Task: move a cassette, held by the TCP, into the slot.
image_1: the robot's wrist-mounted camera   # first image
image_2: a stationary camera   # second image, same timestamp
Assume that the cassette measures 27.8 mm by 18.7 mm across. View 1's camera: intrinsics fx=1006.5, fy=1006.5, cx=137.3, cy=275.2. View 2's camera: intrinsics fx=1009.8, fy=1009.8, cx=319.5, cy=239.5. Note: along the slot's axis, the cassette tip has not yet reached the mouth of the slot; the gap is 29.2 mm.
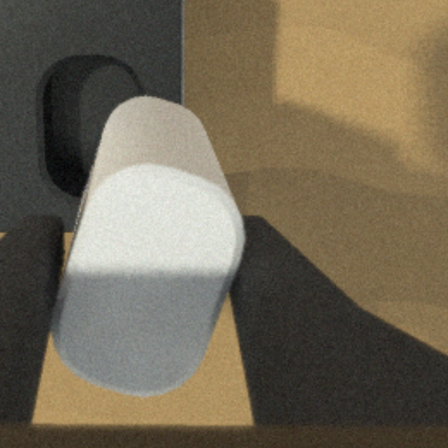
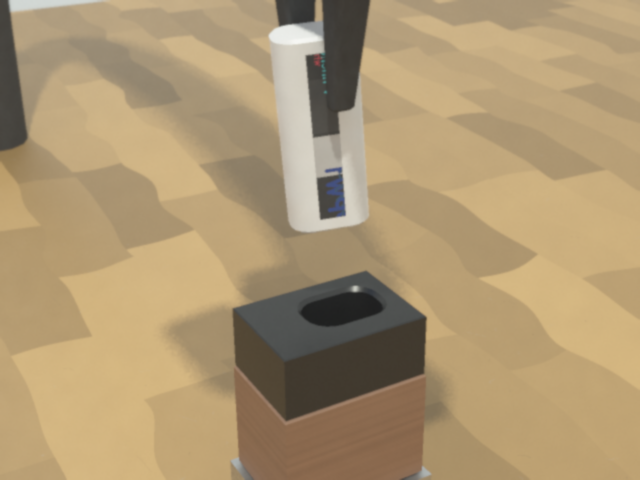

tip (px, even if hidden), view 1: x=144, y=174
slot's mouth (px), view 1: x=91, y=132
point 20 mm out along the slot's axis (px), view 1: x=85, y=156
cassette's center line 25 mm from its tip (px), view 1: x=144, y=205
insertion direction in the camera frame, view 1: [0.01, -0.36, 0.93]
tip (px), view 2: x=328, y=219
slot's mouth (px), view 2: x=342, y=305
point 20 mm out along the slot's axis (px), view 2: x=342, y=255
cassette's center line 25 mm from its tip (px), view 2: x=323, y=153
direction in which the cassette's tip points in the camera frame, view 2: [0.08, 0.88, 0.47]
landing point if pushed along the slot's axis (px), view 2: x=329, y=291
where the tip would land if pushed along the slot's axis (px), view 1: x=144, y=137
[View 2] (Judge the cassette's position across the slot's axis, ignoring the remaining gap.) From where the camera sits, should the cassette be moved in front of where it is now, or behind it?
in front
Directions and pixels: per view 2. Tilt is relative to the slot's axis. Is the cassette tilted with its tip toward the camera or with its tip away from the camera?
It's tilted 2° with its tip away from the camera.
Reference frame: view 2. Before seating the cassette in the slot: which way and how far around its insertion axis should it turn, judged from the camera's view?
counterclockwise 19°
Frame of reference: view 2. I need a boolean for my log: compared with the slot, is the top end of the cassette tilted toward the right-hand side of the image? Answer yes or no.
no
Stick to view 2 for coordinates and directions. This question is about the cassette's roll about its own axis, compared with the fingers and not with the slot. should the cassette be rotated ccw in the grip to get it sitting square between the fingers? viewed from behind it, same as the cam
yes
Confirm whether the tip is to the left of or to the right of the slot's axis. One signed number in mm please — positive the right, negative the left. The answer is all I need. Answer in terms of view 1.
11
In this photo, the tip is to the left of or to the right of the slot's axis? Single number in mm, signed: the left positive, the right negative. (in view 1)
-11
